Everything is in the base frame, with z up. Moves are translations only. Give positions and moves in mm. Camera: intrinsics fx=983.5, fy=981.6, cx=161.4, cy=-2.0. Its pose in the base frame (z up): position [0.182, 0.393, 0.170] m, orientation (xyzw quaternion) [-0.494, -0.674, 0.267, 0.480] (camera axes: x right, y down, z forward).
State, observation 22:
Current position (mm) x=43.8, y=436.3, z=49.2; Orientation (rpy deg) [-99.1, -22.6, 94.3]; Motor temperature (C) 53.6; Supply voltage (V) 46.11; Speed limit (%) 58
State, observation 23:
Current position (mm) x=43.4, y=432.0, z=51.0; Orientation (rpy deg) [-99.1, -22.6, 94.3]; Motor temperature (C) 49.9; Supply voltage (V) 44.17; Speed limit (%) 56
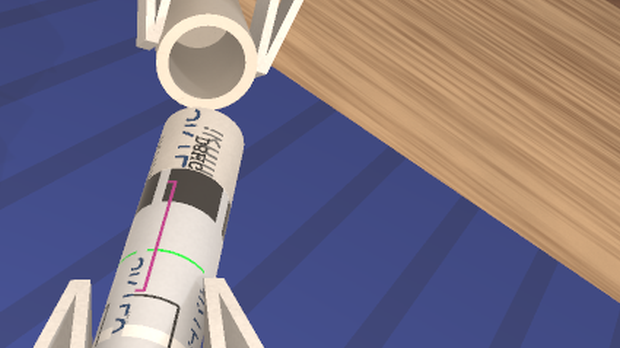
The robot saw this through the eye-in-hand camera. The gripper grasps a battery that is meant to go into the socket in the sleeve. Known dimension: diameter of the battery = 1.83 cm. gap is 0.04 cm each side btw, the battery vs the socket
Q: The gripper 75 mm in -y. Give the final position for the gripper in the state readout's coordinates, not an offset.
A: x=43.4, y=357.0, z=51.0
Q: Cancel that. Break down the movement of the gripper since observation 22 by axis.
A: x=-0.4, y=-4.3, z=1.8
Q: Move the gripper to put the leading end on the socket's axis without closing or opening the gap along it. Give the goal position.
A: x=41.8, y=430.8, z=59.8
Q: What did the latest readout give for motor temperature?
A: 49.9 C
